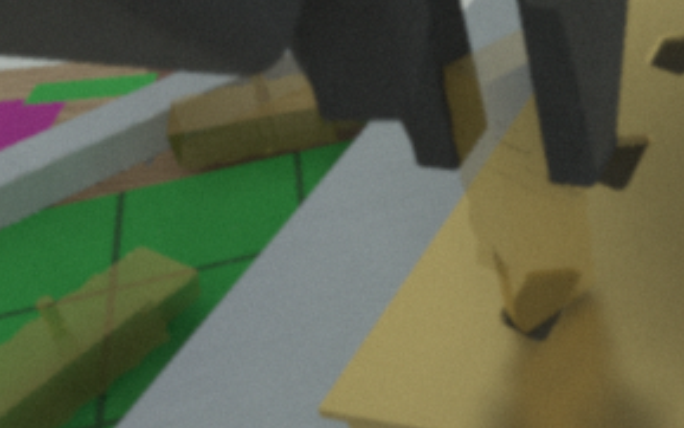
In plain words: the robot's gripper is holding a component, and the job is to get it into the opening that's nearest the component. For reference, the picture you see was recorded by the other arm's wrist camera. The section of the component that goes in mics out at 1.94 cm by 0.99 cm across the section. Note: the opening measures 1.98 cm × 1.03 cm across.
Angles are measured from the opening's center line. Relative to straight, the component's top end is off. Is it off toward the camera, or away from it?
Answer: away

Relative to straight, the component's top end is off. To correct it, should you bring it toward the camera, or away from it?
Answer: toward

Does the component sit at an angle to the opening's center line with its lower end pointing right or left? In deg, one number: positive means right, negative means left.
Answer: -1

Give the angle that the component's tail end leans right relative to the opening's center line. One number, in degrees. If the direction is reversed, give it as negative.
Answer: 1

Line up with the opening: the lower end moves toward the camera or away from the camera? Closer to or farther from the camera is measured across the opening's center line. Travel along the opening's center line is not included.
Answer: away

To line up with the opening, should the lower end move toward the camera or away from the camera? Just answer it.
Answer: away

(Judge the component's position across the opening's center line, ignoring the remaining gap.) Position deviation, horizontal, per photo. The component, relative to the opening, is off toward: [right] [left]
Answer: Right

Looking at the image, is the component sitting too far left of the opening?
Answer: No

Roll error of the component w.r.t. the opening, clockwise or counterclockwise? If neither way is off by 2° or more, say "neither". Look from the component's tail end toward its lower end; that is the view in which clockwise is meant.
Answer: clockwise
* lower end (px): [544, 299]
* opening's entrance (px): [538, 299]
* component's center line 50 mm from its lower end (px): [504, 63]
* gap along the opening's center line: 1.7 mm
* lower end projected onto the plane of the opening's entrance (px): [545, 305]
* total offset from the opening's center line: 2.4 mm
